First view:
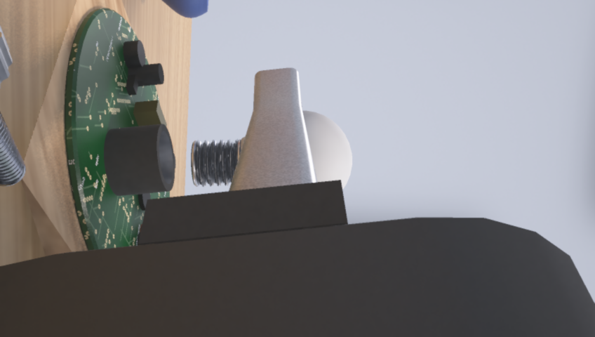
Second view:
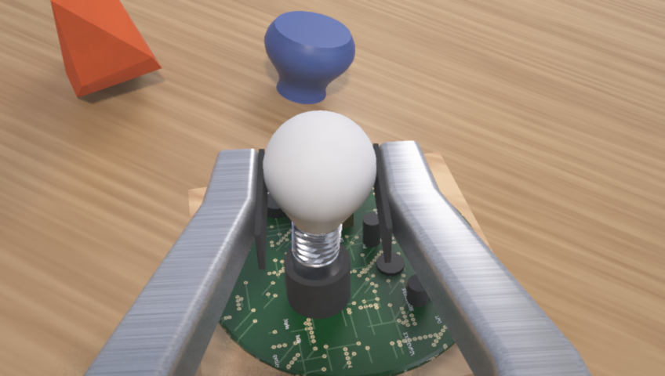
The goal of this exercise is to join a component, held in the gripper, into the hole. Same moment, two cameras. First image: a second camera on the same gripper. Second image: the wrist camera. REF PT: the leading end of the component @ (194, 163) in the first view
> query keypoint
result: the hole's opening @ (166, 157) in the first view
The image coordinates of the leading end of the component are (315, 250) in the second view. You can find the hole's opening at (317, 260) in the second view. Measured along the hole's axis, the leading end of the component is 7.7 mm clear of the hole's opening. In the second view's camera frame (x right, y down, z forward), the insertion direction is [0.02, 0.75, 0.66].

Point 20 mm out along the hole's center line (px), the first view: (244, 150)
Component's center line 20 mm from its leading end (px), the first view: (274, 161)
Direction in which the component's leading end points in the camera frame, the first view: [-1.00, 0.03, -0.01]
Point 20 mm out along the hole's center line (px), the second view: (313, 203)
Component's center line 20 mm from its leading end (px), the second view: (318, 190)
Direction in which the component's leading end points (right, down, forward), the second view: [-0.05, 0.75, 0.66]
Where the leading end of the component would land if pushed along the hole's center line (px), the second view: (316, 271)
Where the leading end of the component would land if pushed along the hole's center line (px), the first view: (164, 166)

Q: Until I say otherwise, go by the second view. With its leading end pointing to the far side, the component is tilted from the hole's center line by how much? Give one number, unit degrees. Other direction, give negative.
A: 1

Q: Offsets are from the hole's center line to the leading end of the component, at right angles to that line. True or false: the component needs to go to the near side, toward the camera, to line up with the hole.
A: False

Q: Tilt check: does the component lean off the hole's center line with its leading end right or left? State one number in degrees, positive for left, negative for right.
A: 4

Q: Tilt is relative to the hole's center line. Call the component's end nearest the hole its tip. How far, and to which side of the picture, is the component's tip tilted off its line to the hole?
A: 4° to the left

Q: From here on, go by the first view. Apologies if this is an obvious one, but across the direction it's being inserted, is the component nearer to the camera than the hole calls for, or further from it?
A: nearer

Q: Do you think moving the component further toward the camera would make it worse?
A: Yes

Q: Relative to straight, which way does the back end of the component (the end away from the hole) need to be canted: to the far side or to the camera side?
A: Camera side

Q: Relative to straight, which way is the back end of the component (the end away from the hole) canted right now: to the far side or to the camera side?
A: Far side
